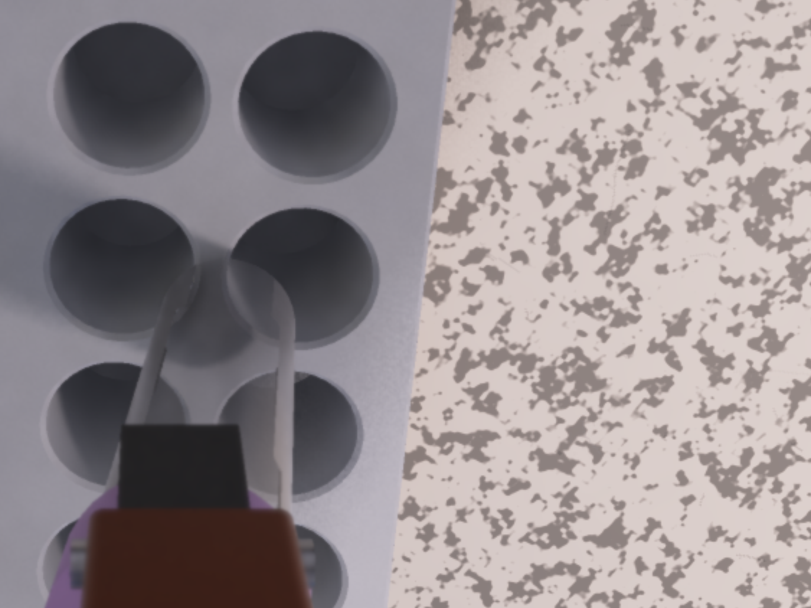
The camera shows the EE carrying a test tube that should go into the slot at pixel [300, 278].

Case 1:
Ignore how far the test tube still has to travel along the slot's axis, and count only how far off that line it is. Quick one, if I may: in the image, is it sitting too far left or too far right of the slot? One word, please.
left
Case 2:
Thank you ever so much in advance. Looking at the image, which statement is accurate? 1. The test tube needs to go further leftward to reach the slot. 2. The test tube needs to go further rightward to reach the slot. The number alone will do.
2
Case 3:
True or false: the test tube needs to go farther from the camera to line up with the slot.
False
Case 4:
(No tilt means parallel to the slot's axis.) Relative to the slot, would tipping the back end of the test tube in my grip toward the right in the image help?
Yes
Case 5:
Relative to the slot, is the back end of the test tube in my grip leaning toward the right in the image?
No
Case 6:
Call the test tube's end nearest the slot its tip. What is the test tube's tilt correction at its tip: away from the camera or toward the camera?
The tip needs 5° toward the camera.
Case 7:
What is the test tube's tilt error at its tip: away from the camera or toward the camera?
The tip is off by 5° away from the camera.
